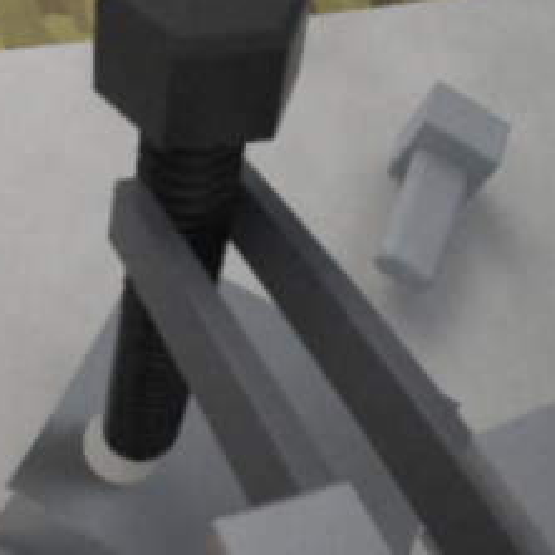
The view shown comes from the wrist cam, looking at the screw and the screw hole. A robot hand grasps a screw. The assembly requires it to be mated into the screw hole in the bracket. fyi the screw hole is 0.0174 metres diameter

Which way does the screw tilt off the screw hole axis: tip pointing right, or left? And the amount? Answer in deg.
7 degrees right
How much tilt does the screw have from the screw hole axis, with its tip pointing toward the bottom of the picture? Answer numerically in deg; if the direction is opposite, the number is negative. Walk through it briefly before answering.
Tip at (140, 429)
50 mm back along its center line: (172, 269)
If it were straight, that would be at (233, 335)
The difference has a component of 80.0 px toward the top of the picture
At about 6.01 px/mm, that's 80.0 / 6.01 = 13.3 mm
Its rear end leans asin(13.3 / 50) = 15° that way, so its tip points toward the bottom of the picture
Answer: 15
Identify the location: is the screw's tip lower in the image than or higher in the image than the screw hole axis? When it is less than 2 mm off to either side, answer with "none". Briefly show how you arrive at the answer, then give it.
Tip at (140, 429), screw hole at (124, 443)
Gap along the axis ≈ 11.1 mm
Pushed straight in, it lands at (124, 444)
Its miss has a component of 0.9 px toward the bottom of the picture
Scale that way ≈ 4.55 px/mm
Offset = 0.9 / 4.55 = 0.2 mm
Answer: none
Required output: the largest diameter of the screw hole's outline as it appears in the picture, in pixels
79
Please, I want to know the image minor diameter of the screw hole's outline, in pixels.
78
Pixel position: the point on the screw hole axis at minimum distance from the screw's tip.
(139, 428)
